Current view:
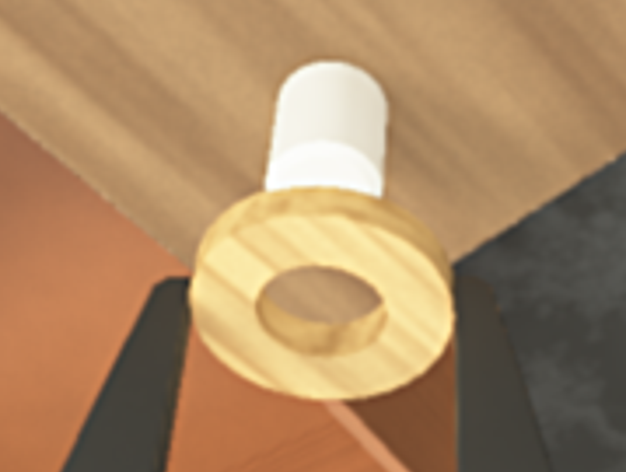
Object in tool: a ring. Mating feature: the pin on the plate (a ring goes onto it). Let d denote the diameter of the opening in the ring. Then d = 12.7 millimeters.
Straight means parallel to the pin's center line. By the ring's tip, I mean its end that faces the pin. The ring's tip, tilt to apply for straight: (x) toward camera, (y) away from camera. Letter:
y

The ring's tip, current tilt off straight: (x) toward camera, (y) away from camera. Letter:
x

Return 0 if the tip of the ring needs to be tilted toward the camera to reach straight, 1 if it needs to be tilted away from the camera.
1

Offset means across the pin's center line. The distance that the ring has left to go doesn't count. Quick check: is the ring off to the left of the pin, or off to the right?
It's off to the right.
